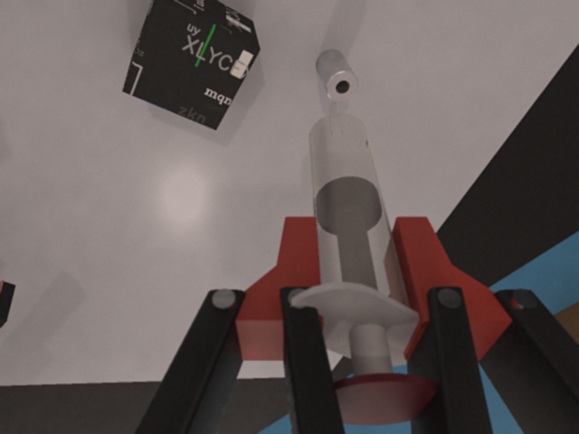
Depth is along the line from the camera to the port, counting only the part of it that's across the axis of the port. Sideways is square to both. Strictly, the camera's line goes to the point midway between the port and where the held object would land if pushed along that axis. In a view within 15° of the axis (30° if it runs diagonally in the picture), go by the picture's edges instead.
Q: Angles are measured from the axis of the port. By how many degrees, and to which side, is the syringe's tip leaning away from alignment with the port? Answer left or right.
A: 8.3 degrees, right

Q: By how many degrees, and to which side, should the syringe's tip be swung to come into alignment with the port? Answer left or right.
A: 8.3 degrees, left

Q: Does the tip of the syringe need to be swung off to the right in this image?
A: No.

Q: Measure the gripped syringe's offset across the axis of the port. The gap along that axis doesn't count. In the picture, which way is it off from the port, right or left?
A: left

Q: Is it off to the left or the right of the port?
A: left

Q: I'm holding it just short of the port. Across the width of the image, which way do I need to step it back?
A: To the right.
